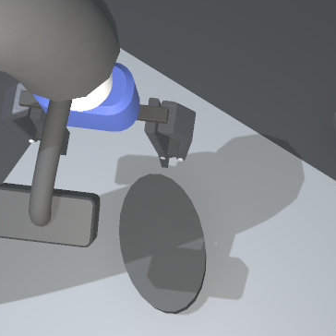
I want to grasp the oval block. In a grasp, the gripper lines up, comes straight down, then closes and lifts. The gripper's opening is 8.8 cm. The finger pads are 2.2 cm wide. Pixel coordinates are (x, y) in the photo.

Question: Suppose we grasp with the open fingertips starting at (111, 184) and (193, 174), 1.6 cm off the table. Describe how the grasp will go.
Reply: It slips out as the fingers close.
